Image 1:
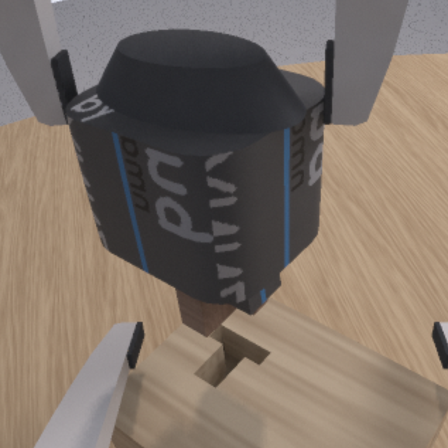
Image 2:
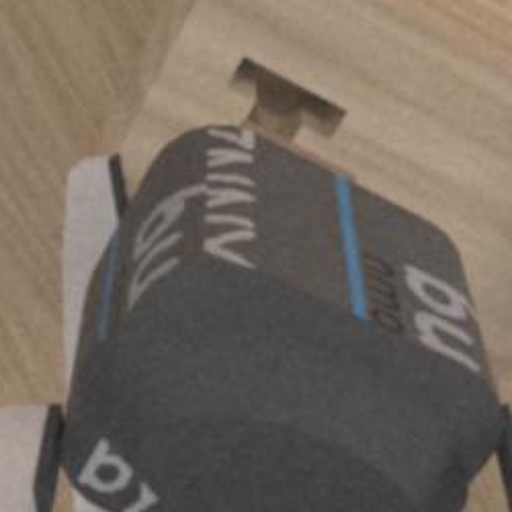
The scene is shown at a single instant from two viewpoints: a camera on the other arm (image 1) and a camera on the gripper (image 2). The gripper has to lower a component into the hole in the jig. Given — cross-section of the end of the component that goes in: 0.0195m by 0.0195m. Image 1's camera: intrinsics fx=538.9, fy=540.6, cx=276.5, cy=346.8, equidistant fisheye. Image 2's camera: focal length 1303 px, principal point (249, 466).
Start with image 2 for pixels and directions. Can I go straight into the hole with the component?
Yes. It's lined up and straight, so guide it straight in.
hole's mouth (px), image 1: (225, 359)
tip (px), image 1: (217, 310)
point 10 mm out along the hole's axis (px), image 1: (222, 338)
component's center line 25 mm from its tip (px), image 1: (208, 239)
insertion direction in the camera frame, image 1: [0.02, 0.62, 0.78]
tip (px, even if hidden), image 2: (268, 195)
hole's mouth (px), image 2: (267, 133)
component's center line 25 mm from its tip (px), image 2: (272, 277)
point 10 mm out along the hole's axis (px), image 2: (267, 160)
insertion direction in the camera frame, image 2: [0.00, -0.63, 0.77]
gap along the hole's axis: 22.1 mm
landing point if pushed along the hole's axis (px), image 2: (267, 133)
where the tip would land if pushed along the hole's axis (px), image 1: (225, 359)
